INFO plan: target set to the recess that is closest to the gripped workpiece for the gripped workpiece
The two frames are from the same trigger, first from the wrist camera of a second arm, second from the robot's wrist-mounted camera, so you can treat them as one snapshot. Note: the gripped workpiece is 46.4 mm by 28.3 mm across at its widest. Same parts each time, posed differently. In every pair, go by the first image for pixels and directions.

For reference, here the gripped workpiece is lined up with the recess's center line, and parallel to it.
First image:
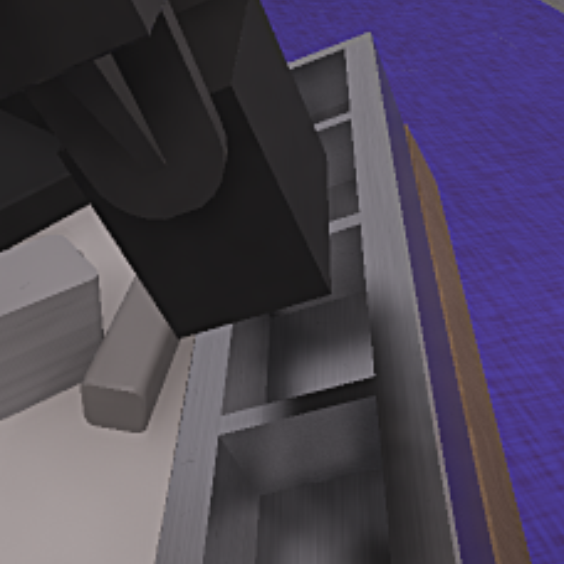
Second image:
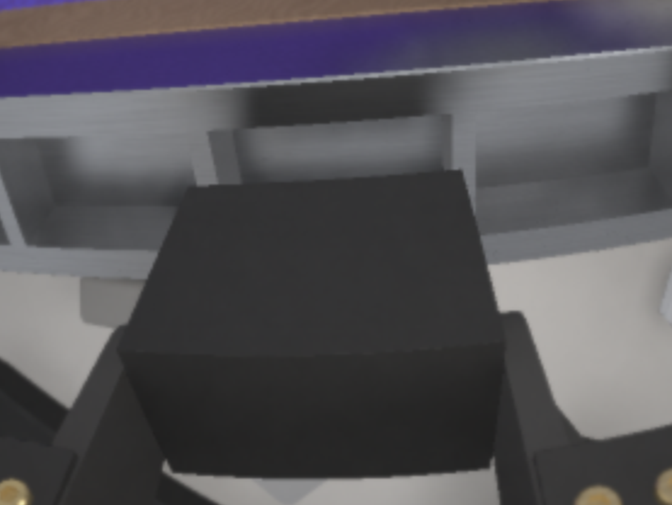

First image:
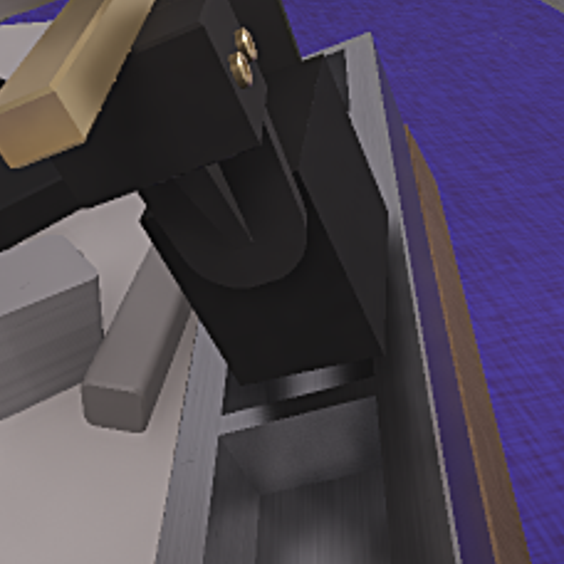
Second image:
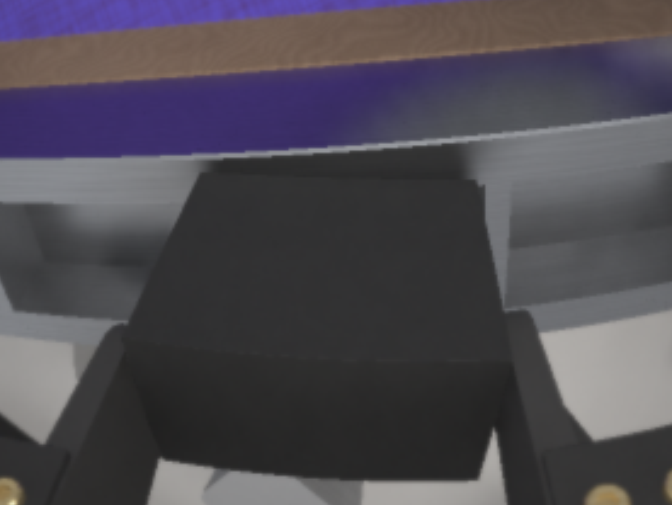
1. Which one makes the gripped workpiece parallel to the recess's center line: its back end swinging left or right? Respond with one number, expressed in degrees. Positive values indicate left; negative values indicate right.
-0.3

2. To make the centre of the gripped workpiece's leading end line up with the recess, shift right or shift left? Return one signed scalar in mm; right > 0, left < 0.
-6.1

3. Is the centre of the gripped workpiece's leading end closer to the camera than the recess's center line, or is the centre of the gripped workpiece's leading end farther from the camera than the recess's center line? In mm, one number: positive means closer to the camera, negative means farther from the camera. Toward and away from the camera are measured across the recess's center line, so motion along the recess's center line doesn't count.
-0.5

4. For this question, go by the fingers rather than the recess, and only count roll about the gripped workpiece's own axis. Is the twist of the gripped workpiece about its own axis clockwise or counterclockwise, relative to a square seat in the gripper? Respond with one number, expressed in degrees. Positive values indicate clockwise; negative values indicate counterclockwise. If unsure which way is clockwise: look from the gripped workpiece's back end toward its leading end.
4.9
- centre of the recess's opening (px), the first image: [297, 310]
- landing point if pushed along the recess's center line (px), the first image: [322, 296]
